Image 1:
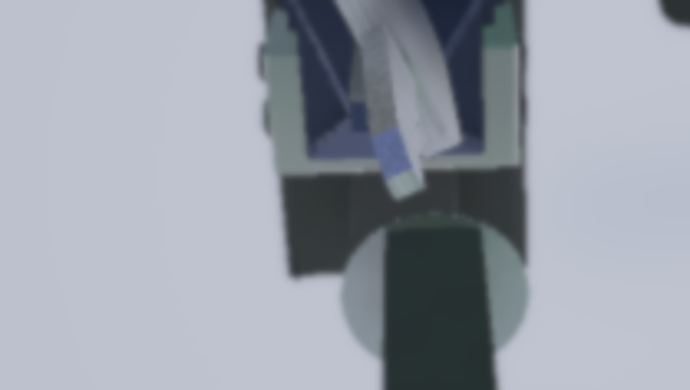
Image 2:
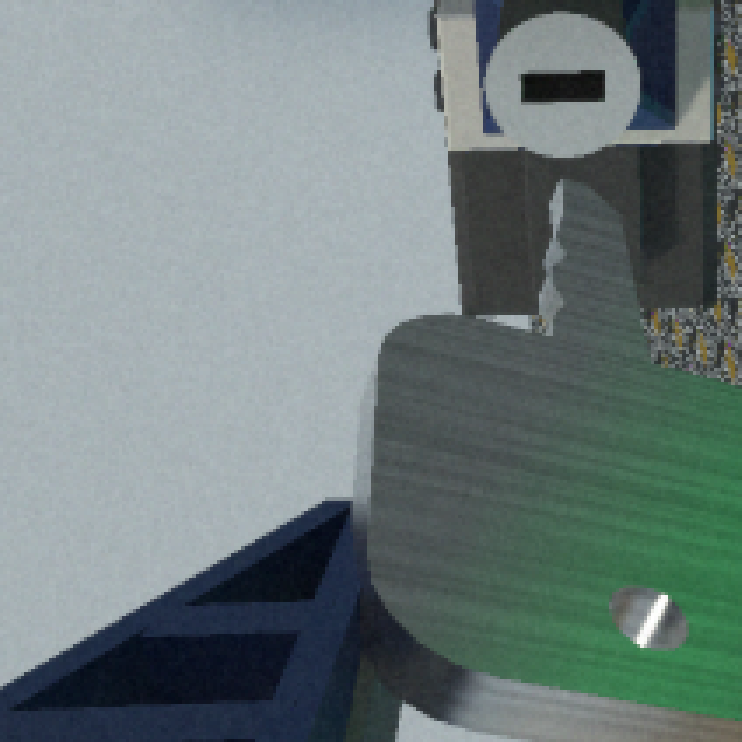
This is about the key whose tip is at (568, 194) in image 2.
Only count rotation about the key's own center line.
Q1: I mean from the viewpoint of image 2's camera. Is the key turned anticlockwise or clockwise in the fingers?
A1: clockwise

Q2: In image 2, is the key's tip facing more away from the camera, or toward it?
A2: away
